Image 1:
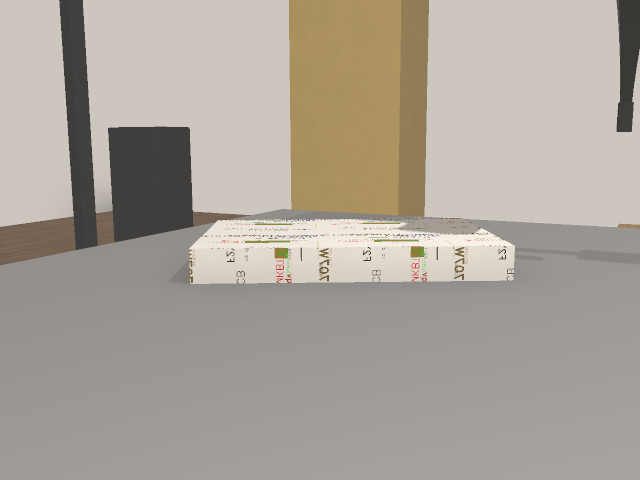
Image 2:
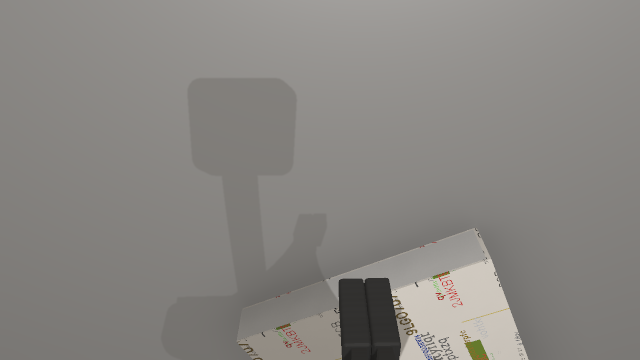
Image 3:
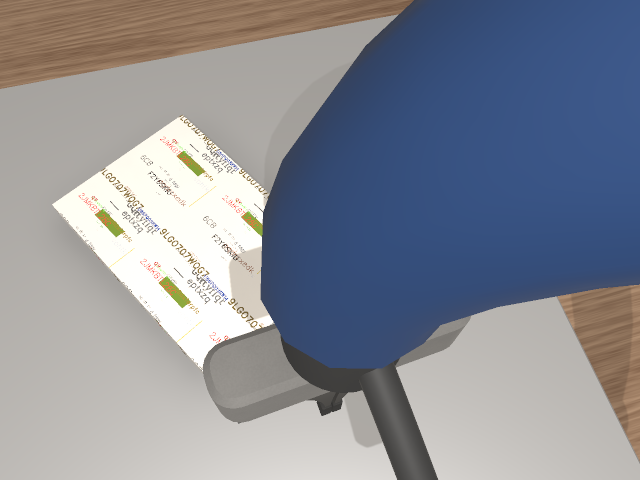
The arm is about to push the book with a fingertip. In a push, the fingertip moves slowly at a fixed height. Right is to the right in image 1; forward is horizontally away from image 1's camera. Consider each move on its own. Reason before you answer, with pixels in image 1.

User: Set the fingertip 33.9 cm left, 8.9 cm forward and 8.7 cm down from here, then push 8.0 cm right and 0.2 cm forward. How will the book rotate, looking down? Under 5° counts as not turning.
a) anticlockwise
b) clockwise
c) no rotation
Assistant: Center of mass: [345, 246]
Path: [173, 237] to [266, 236]
Looking along the push, its line passes 6.3 cm left of the center of mass.
Pushing on the left turns it clockwise.
Answer: b

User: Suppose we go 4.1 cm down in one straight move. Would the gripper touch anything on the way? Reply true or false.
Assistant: Path of the gripper's tip: [623, 131] to [619, 190]
Height above the table: 9.7 cm to 5.6 cm
Nothing is in the way.
Answer: false

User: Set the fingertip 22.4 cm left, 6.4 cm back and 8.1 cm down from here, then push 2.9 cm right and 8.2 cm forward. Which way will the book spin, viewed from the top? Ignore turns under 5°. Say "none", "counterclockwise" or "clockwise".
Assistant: Center of mass: [345, 246]
Path: [302, 265] to [344, 243]
Looking along the push, its line passes 0.3 cm right of the center of mass.
That leaves almost no lever to turn it.
Answer: none
